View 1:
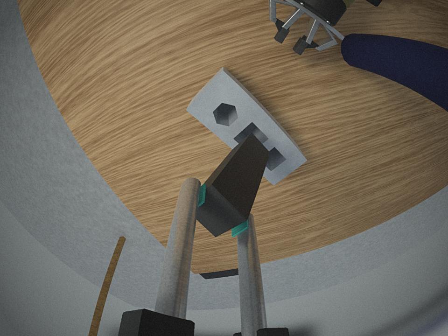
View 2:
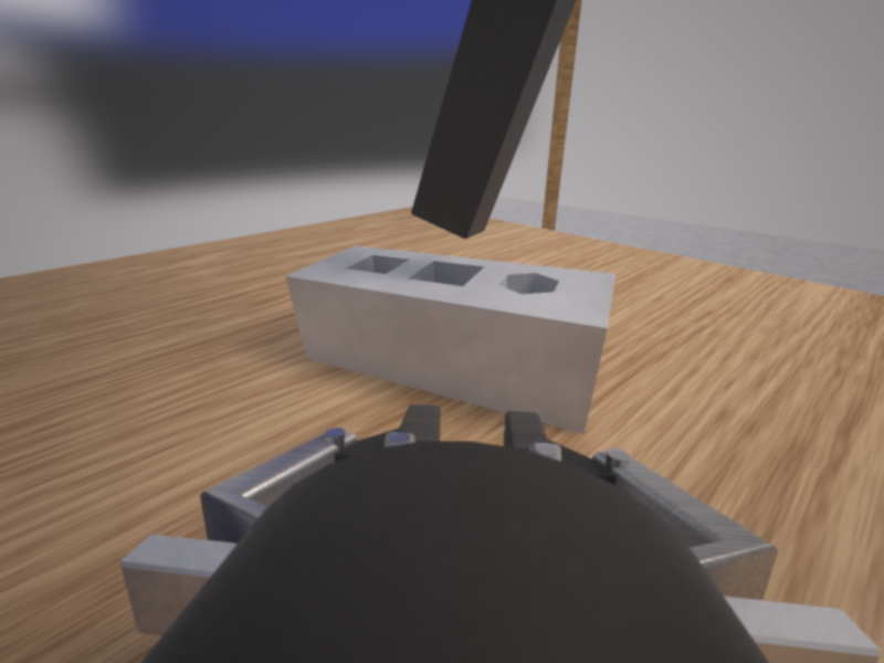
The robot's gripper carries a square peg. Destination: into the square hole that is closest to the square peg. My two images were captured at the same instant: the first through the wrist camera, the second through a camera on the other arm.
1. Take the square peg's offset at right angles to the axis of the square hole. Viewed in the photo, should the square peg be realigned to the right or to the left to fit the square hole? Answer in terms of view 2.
Left
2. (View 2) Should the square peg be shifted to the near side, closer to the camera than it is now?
Yes
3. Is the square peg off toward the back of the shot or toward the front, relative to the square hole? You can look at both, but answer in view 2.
Toward the back
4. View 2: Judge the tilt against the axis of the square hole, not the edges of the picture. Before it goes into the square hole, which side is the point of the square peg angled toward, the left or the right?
It's angled toward the left.
